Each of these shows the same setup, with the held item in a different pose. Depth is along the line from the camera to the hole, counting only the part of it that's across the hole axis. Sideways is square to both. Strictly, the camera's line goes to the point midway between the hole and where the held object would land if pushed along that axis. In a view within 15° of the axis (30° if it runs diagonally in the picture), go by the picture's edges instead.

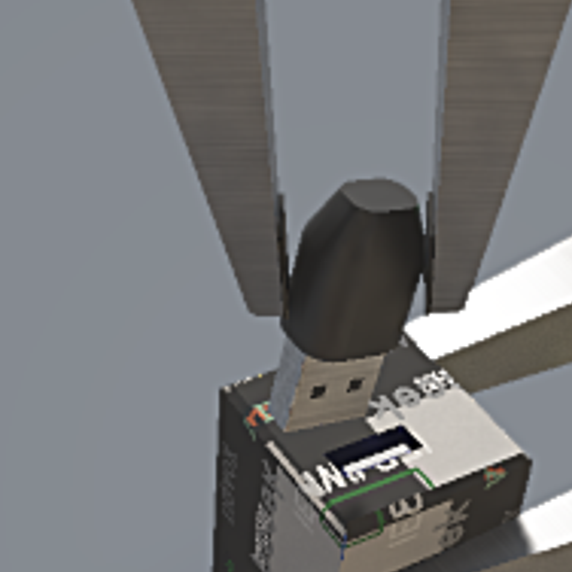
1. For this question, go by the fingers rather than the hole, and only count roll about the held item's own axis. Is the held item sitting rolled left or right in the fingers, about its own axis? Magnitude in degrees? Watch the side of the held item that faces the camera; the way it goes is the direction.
33° right
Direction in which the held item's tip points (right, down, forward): [-0.25, 0.74, 0.62]

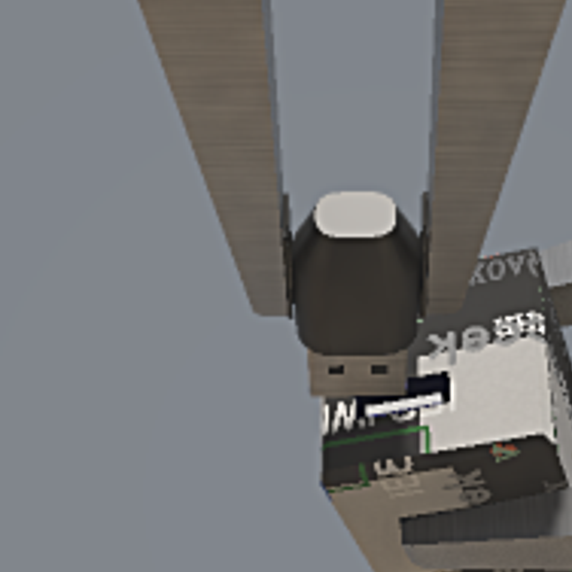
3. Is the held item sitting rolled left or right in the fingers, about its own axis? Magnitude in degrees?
0°
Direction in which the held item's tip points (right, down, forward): [0.00, 0.52, 0.85]

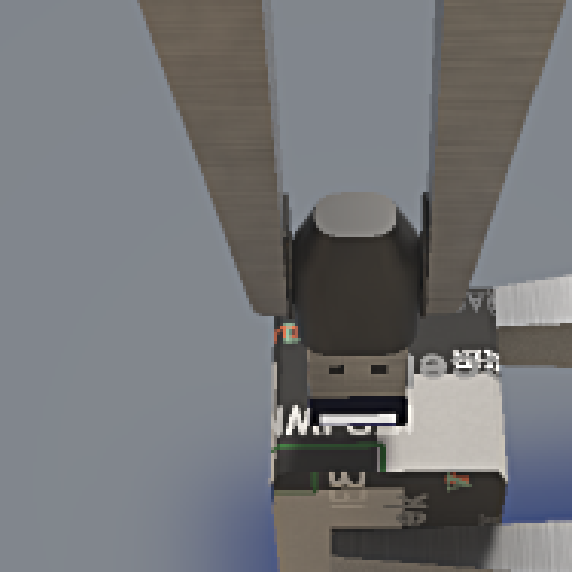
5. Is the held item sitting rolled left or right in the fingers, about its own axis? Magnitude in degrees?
0°
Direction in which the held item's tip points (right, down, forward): [0.00, 0.52, 0.85]

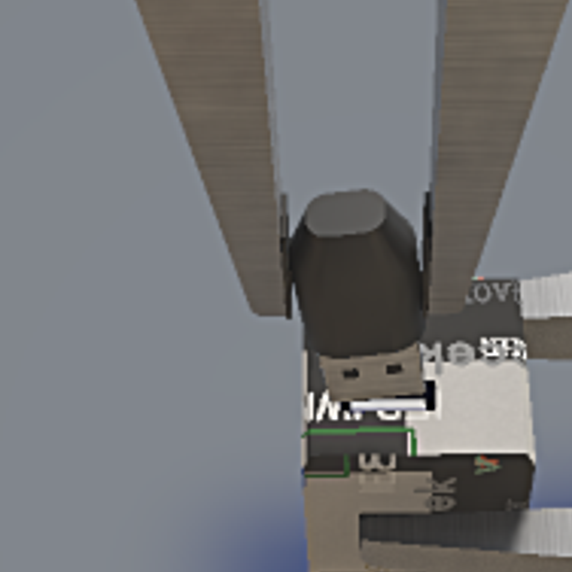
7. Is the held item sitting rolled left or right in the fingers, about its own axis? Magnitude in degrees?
2° right
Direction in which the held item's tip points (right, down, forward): [0.11, 0.54, 0.84]

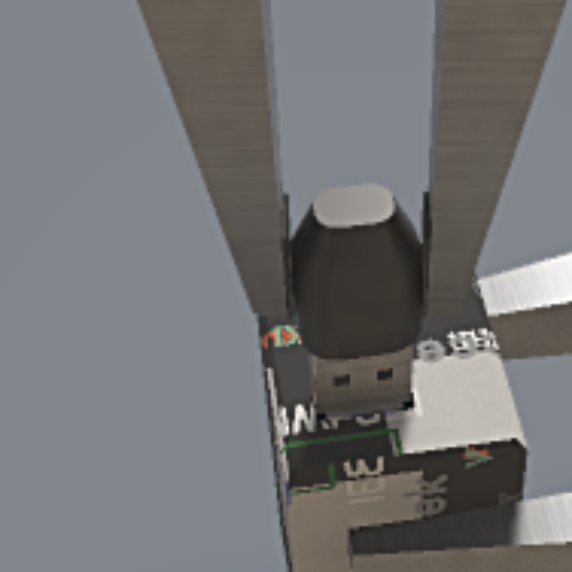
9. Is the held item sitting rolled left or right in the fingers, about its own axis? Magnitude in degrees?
9° right
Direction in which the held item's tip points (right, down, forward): [0.02, 0.61, 0.79]

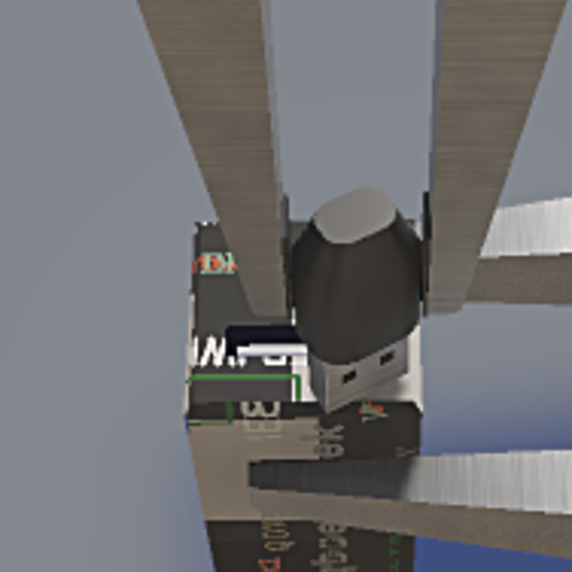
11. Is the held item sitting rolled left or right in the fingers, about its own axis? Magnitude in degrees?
30° right
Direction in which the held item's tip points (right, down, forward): [0.00, 0.51, 0.86]

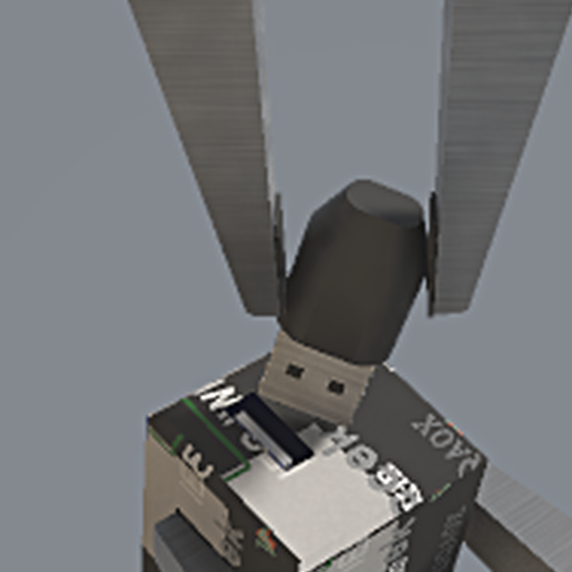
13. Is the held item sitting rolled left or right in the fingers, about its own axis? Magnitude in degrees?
13° left
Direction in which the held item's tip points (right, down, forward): [-0.31, 0.65, 0.69]
